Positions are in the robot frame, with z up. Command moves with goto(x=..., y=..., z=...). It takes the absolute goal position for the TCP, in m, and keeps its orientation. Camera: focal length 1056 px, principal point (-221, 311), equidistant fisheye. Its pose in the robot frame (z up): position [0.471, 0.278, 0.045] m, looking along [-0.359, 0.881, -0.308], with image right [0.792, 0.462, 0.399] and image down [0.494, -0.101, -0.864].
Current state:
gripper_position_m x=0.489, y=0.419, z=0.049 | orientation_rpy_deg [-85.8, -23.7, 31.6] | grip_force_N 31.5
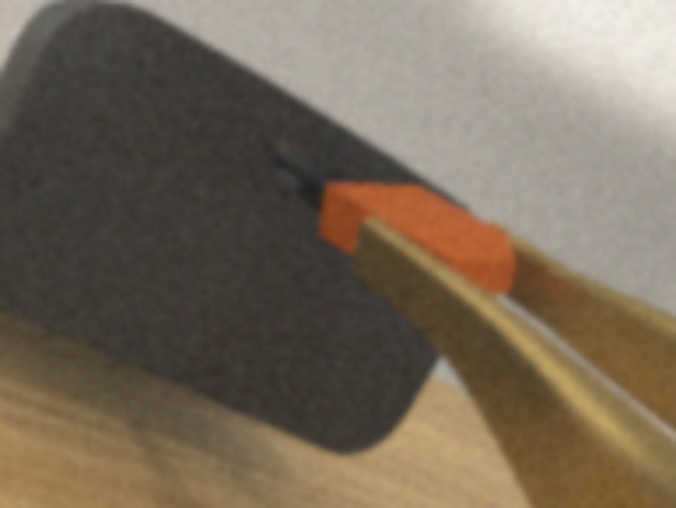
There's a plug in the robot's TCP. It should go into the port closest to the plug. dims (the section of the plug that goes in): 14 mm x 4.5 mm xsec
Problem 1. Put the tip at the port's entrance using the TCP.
goto(x=0.485, y=0.421, z=0.049)
